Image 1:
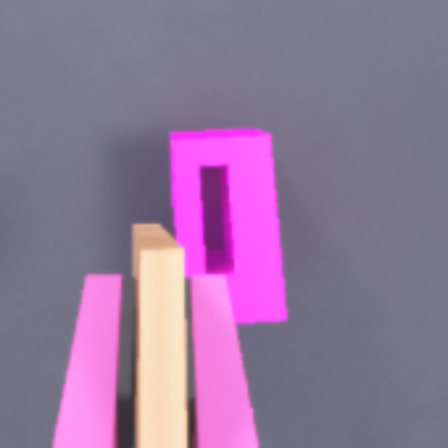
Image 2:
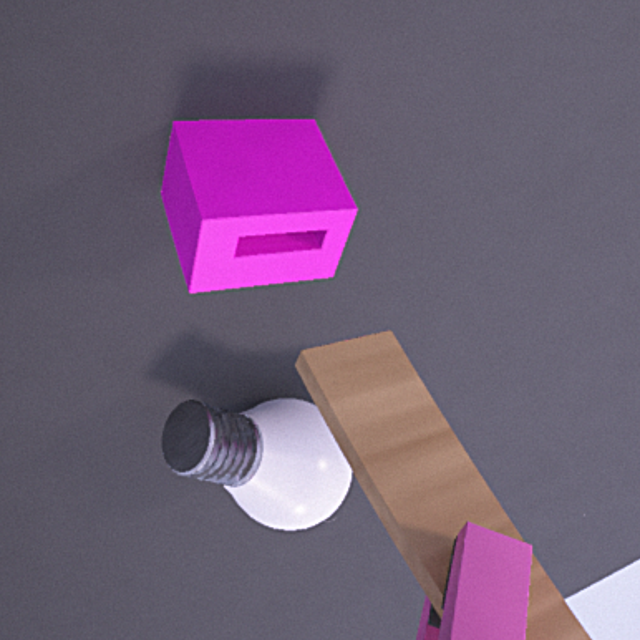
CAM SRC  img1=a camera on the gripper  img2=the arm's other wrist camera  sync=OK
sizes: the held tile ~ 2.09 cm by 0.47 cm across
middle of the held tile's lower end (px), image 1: [145, 288]
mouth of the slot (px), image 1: [216, 218]
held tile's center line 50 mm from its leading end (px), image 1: [154, 332]
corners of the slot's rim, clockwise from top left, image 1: [198, 166], [227, 165], [235, 273], [205, 275]
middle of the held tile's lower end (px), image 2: [343, 346]
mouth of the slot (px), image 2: [281, 243]
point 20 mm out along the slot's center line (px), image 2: [307, 306]
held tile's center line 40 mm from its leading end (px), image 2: [446, 520]
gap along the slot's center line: 44 mm
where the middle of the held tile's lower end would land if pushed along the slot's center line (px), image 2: [277, 193]
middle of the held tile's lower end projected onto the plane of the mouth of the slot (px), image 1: [148, 245]
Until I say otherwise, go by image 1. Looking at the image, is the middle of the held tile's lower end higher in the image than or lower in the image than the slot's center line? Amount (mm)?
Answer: lower, 6 mm
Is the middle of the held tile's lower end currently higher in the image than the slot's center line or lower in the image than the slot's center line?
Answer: lower
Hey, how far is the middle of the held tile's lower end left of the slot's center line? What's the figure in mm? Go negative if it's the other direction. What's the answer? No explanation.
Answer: 16
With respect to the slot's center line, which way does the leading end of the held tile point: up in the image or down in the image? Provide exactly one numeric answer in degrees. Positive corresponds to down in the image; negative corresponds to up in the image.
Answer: 6
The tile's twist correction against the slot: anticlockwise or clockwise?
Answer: The twist correction is anticlockwise.
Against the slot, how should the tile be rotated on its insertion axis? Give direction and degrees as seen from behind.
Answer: Anticlockwise 3°
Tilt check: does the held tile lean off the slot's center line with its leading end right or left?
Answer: left
